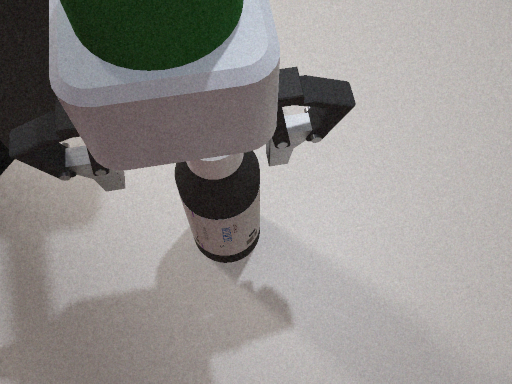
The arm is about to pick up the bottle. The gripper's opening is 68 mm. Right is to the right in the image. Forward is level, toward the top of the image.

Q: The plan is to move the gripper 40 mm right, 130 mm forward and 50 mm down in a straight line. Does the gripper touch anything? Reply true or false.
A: false
